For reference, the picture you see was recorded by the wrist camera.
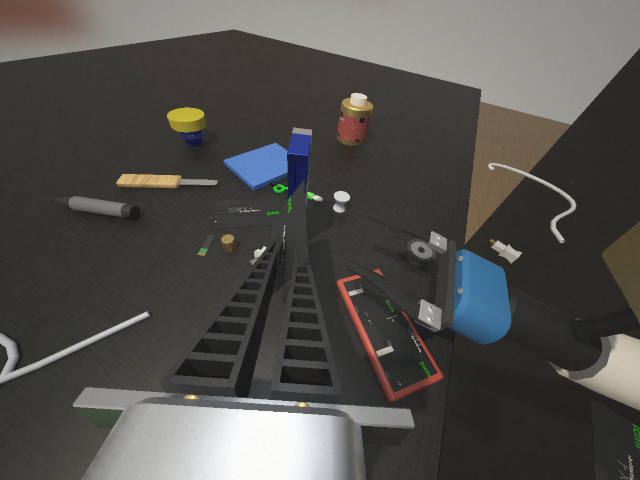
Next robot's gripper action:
Swing the held plastic card's back end 6° to the left and 4° further from the camera, pivoting on its tip. Turn it 31° anticlockwise, as seen from its back end. Shift the held plastic card 4.6 mm to the right and 1.4 mm further from the camera. Then push it straight in.

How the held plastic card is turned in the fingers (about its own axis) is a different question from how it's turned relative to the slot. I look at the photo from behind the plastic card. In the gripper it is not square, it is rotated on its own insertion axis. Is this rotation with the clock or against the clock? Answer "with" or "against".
with
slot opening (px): [294, 190]
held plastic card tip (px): [287, 201]
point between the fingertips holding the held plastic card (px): [290, 244]
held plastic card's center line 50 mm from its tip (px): [286, 242]
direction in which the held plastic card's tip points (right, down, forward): [-0.07, -0.73, 0.68]
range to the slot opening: 23.2 cm
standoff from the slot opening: 20.5 mm
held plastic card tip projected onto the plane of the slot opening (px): [290, 187]
